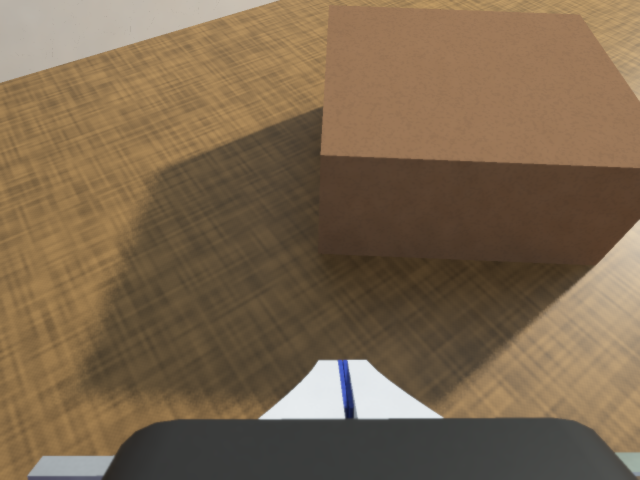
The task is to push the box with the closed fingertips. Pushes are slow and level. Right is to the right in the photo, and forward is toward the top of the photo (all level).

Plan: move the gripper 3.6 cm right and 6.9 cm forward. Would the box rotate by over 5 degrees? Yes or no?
No

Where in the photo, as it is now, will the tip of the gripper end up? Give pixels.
(422, 208)

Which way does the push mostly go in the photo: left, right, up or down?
up

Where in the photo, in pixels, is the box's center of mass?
(455, 128)

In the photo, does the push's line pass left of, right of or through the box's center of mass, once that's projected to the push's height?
Through it

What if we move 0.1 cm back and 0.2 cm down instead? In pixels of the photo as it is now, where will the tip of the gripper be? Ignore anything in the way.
(341, 374)

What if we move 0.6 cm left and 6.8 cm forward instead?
(323, 208)

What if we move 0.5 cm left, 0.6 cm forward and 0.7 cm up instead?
(325, 343)

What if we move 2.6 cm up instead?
(347, 334)

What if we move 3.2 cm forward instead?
(339, 283)
